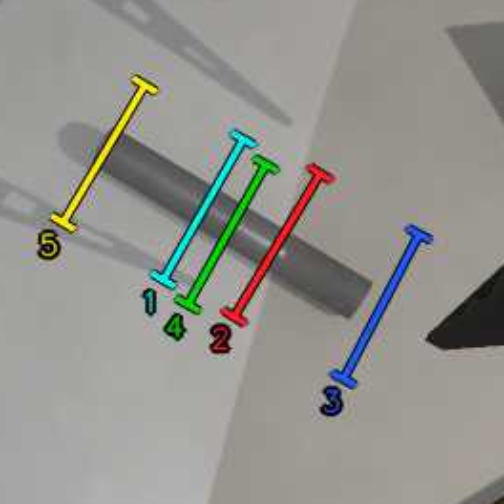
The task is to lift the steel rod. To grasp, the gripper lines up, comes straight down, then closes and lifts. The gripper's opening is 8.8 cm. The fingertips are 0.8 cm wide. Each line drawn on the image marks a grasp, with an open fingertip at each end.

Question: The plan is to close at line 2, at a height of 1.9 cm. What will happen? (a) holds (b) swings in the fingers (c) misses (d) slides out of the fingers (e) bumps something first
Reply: d
